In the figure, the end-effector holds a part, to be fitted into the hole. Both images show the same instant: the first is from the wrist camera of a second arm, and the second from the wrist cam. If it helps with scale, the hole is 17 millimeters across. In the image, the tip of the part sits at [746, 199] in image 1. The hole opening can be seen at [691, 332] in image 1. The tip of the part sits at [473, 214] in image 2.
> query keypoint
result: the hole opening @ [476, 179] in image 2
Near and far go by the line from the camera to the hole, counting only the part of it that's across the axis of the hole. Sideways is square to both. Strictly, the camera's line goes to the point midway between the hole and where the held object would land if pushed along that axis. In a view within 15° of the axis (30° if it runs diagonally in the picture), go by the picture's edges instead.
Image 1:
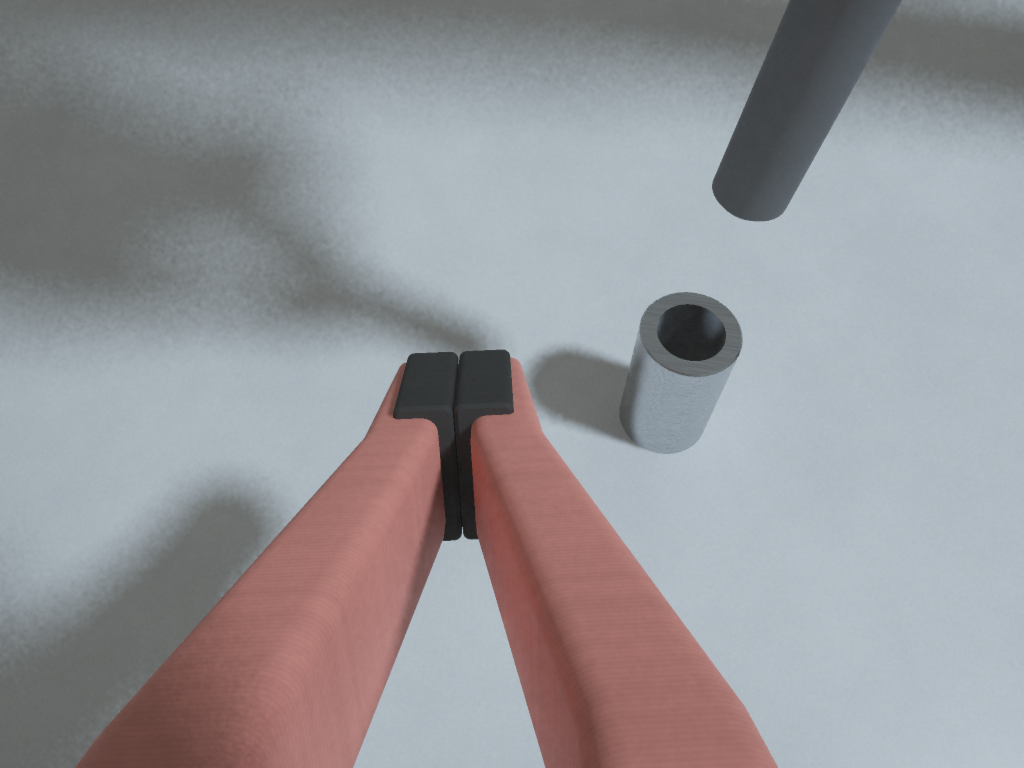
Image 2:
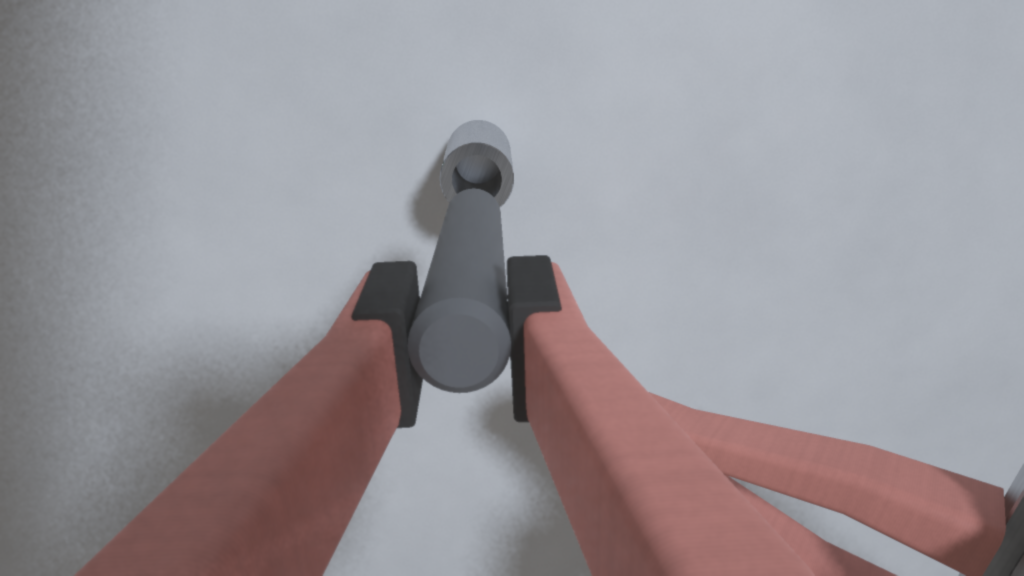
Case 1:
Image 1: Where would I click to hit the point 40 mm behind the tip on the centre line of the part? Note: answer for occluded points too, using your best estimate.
[840, 7]
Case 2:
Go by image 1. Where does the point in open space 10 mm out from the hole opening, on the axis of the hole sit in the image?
[699, 307]
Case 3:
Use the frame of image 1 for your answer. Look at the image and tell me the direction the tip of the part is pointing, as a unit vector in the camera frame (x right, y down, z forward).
[-0.10, 0.52, 0.85]
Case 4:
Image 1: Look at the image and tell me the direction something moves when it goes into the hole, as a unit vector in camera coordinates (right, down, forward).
[0.00, 0.51, 0.86]
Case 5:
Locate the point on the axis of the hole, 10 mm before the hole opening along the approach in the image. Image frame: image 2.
[476, 187]
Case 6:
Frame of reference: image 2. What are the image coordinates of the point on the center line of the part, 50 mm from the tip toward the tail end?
[468, 263]
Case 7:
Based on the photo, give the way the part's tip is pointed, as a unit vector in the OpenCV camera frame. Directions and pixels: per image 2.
[-0.03, -0.31, 0.95]
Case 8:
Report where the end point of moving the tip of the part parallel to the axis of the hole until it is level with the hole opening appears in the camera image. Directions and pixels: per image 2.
[476, 174]
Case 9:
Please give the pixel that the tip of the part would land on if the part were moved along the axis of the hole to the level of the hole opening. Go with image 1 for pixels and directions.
[699, 330]
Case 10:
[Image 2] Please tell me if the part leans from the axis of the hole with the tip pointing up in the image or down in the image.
Down
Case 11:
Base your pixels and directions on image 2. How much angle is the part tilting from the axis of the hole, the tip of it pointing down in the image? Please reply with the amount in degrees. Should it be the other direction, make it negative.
6
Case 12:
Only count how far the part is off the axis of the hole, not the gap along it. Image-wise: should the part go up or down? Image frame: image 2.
Down
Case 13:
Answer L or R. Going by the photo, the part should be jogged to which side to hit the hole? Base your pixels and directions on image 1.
L
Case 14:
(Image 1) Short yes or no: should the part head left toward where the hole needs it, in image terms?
Yes
